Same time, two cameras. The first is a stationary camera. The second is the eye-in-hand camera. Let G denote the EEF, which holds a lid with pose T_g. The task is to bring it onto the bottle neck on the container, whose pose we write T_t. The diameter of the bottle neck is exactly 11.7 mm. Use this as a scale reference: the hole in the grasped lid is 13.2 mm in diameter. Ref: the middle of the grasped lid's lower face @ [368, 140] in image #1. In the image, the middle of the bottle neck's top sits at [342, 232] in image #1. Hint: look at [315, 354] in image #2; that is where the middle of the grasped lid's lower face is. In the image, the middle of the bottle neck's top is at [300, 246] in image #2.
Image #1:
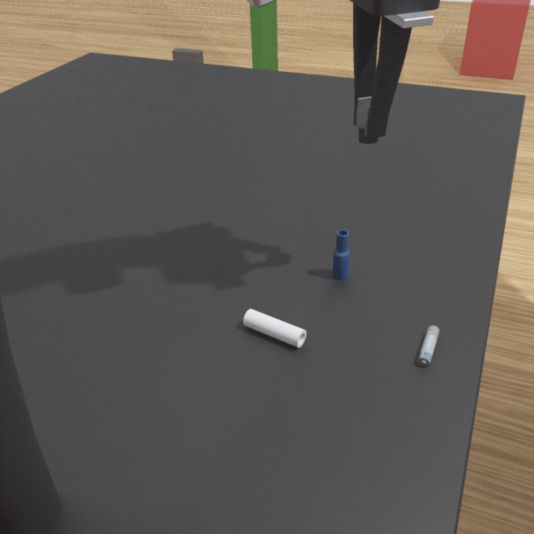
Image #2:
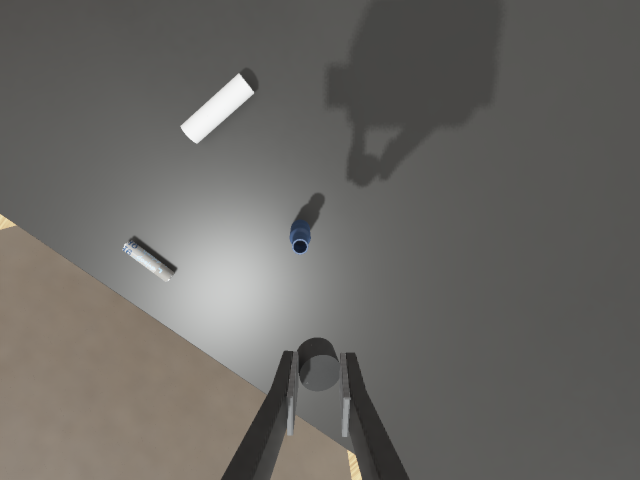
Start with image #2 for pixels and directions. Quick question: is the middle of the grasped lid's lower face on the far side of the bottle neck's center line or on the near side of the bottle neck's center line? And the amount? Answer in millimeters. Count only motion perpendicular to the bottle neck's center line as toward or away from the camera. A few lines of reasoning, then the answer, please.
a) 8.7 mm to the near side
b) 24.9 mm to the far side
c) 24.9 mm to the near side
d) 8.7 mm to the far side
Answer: Image #2: leading end at [315, 354], bottle neck at [300, 246]
Image #1: leading end at [368, 140], bottle neck at [342, 232]
Let g be the gap along the axis, d the offset away from image #2's camera, and s the offset to the right in image #2
s ≈ 6.4 mm
In image #2 it looks 49.9 mm out along the axis: 0.29 g + 0.96 d - 0.04 s = 49.9
In image #1 it looks 85.7 mm out along the axis: 0.84 g + 0.26 d + 0.48 s = 85.7
Solving: g = 90.7 mm, d = 24.9 mm
=> b

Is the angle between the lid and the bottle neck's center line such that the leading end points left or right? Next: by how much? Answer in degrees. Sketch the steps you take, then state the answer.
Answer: Leading end at [315, 354]
10 mm back along its center line: [319, 368]
If it were straight, that would be at [316, 368]
The difference has a component of 3.0 px right
At about 2.29 px/mm, that's 3.0 / 2.29 = 1.3 mm
Its tail end leans asin(1.3 / 10) = 7° that way, so its leading end points left
=> Left, 7 degrees

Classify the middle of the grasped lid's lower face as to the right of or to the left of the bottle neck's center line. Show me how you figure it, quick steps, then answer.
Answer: Leading end at [315, 354], bottle neck at [300, 246]
Gap along the axis ≈ 90.8 mm
Pushed straight on, it lands at [310, 279]
Its miss has a component of 8.9 px right
Scale that way ≈ 1.39 px/mm
Offset = 8.9 / 1.39 = 6.4 mm
=> Right
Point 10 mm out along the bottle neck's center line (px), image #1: [343, 224]
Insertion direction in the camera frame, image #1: [0.03, 0.81, 0.59]
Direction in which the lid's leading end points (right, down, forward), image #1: [0.07, 0.87, 0.49]
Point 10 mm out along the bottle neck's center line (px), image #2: [300, 251]
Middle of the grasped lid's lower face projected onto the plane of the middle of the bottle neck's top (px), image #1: [361, 224]
